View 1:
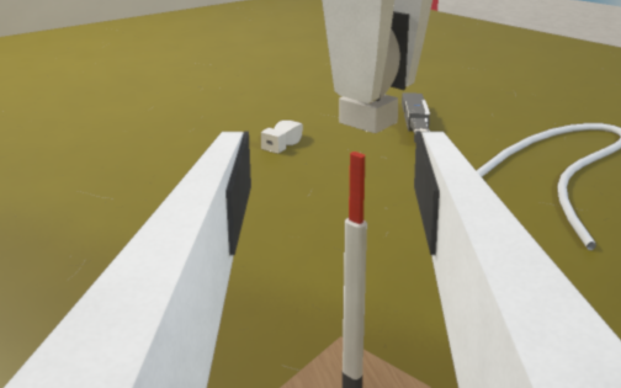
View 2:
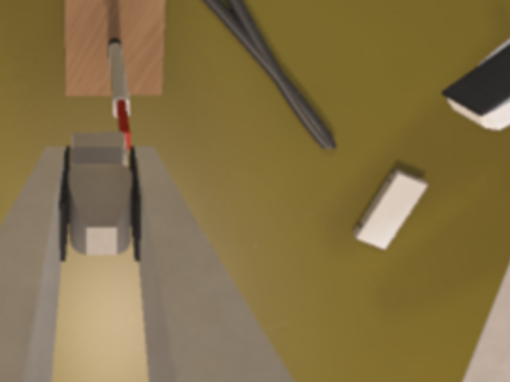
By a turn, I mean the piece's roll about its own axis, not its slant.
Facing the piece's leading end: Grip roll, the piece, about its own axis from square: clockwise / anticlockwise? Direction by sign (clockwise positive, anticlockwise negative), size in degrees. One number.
0

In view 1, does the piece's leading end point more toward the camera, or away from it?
Away
